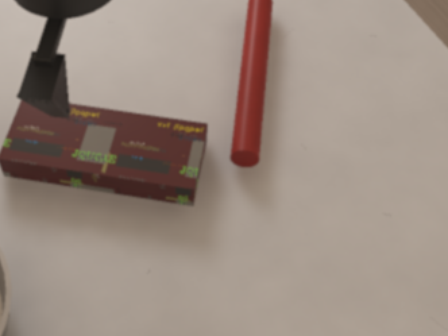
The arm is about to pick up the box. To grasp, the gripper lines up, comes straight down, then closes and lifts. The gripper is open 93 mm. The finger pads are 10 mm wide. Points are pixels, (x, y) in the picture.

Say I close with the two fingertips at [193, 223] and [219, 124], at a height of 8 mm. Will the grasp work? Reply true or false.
false
